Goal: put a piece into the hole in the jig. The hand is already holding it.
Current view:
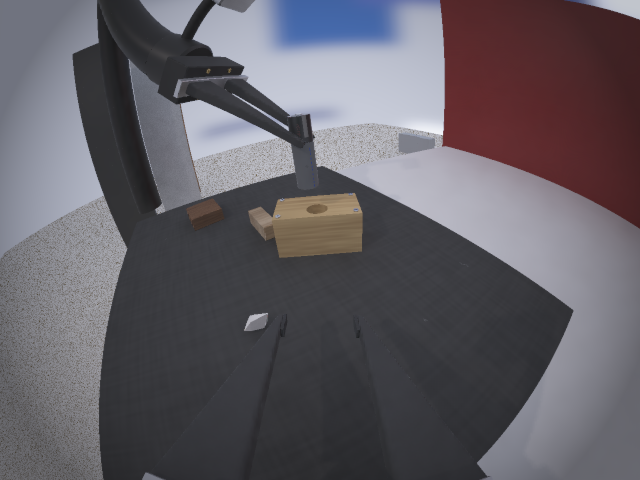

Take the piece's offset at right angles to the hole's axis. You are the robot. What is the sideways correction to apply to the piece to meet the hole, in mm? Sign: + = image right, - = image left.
+6 mm

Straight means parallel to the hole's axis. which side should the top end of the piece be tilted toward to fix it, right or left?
right
